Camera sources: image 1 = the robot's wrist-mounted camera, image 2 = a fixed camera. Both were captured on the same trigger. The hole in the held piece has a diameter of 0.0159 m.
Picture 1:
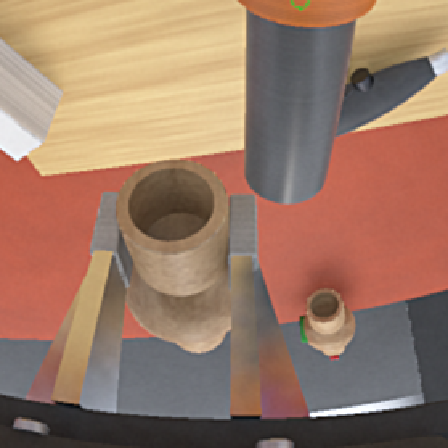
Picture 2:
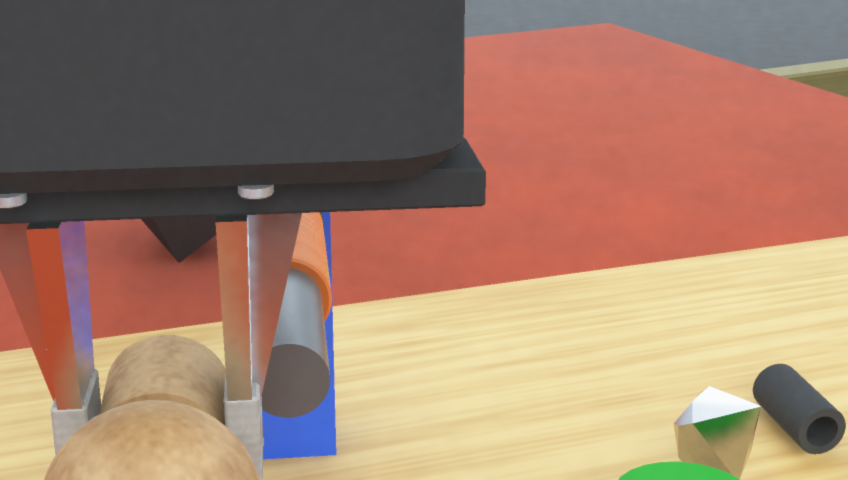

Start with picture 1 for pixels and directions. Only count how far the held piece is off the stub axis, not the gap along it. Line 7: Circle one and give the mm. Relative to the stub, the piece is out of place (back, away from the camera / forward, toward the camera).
Forward, toward the camera, 2.2 mm
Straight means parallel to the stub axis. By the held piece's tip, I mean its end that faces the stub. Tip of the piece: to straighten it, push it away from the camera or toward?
Away
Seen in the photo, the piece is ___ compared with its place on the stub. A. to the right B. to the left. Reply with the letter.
B
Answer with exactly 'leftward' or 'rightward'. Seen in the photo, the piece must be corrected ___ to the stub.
rightward
